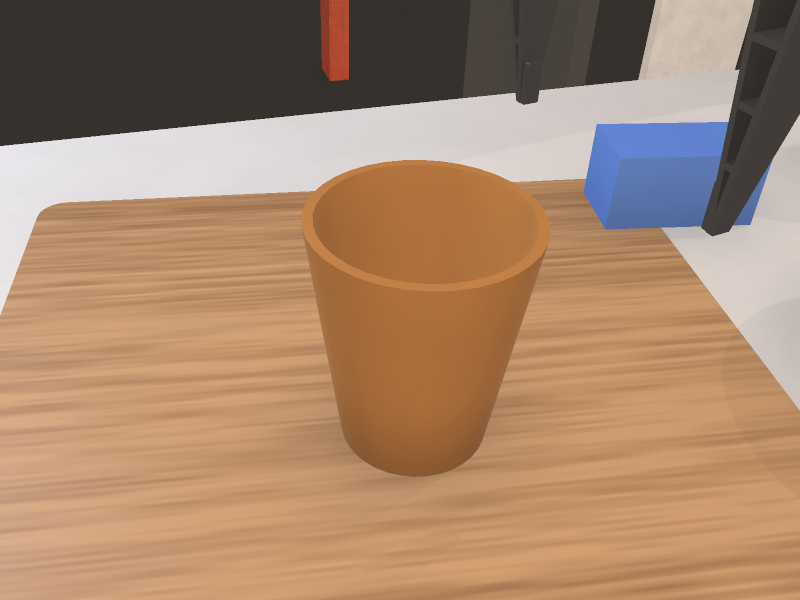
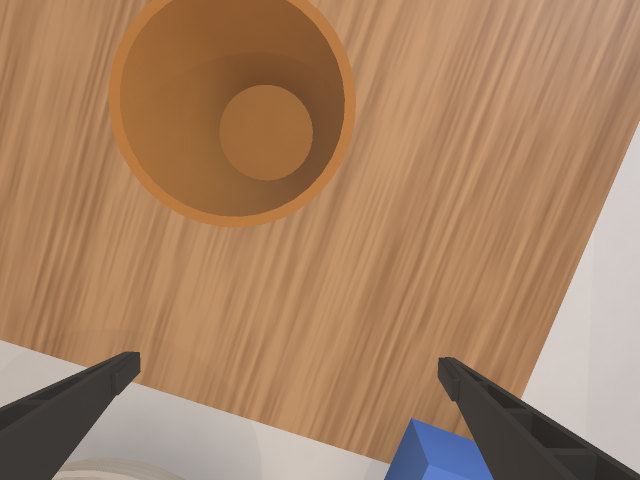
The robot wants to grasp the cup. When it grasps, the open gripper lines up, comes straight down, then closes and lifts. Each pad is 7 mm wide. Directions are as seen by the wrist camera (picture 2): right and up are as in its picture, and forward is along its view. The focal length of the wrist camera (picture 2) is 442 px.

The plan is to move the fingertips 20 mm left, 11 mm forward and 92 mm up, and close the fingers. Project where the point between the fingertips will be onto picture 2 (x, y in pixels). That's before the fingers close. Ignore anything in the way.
[238, 108]

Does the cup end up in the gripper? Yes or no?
Yes

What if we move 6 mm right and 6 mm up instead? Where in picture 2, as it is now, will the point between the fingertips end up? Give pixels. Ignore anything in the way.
[307, 346]

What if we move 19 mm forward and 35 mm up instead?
[292, 261]

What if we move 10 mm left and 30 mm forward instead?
[269, 344]

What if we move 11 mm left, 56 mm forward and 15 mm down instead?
[273, 362]

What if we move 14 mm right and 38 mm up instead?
[329, 256]

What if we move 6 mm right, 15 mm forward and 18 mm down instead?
[306, 400]
